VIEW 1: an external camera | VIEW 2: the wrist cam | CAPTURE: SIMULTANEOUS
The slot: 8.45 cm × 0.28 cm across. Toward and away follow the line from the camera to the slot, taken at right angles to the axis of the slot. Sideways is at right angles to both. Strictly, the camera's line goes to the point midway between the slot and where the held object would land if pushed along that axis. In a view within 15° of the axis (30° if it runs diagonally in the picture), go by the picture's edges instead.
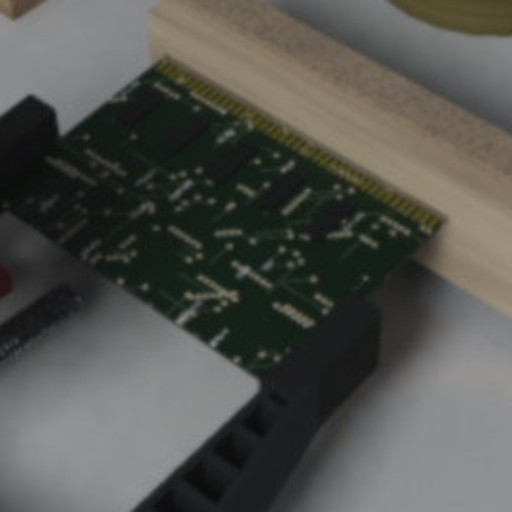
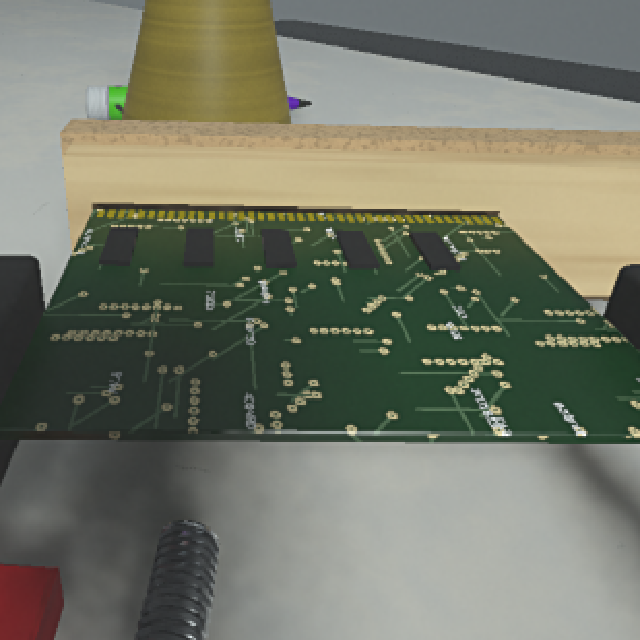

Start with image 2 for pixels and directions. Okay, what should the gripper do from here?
It's lined up and straight, so slide it straight in.

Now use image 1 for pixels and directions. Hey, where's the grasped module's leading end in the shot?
[295, 137]

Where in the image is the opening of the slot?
[299, 134]

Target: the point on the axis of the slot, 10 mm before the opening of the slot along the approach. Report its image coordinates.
[271, 158]

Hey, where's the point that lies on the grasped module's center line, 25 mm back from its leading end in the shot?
[224, 199]

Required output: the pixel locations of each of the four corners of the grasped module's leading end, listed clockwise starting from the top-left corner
[168, 61], [436, 215], [435, 220], [168, 66]

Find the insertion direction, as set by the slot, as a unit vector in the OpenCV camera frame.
[0.64, -0.56, 0.53]

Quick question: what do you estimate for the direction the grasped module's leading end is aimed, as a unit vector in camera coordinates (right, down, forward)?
[0.64, -0.56, 0.53]

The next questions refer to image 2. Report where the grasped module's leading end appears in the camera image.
[297, 215]

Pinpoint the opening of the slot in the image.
[297, 213]

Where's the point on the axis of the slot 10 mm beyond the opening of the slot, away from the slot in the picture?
[303, 235]

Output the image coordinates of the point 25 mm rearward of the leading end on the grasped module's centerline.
[316, 281]

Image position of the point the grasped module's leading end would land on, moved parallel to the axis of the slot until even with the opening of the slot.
[296, 213]

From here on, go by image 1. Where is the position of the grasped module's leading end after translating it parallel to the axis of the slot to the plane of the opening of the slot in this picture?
[298, 134]
